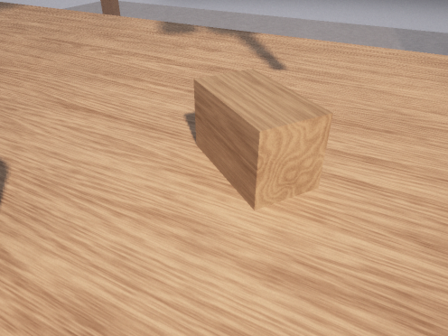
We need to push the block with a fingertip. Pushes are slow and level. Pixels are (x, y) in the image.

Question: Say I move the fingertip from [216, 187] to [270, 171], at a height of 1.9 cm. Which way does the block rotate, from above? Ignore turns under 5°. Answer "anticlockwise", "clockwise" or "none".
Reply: anticlockwise

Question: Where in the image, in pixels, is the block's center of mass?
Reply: [253, 131]

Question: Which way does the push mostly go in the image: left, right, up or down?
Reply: right
